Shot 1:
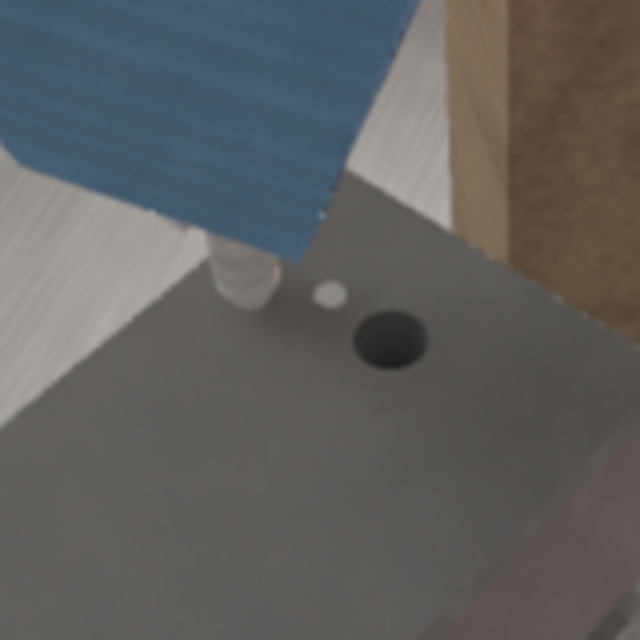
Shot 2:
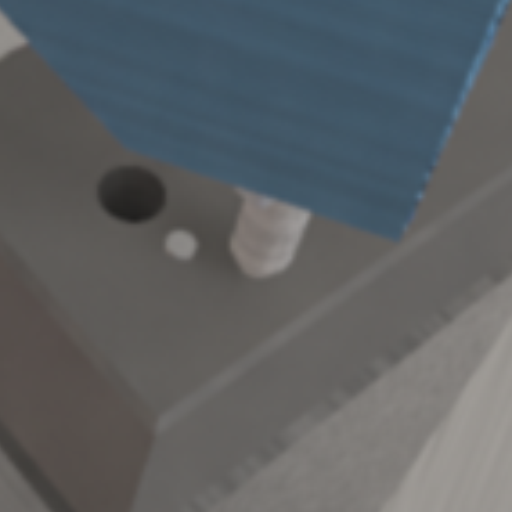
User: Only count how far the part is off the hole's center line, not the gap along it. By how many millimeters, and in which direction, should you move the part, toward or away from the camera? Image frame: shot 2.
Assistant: 2.7 mm away from the camera
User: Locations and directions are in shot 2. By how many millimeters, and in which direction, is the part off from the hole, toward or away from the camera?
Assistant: 2.7 mm toward the camera
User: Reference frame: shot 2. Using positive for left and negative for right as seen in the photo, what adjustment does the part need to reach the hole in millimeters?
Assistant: +9.4 mm
